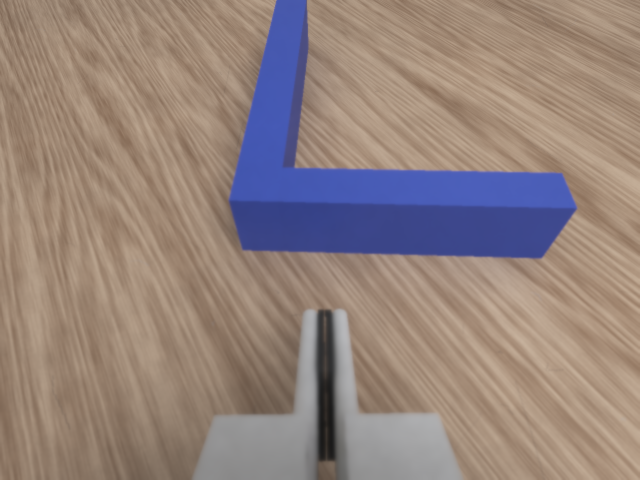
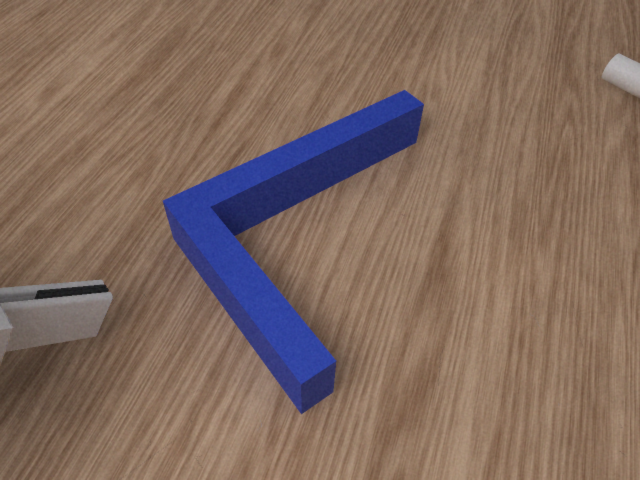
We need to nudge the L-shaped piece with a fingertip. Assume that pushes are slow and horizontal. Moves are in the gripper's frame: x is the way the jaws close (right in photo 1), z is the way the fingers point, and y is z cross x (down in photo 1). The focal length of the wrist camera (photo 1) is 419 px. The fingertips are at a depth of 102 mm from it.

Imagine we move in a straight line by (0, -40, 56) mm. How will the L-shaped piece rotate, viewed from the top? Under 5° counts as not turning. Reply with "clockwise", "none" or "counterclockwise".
none

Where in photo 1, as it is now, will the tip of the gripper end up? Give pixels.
(324, 158)

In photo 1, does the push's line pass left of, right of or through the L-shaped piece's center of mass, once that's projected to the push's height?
Through it
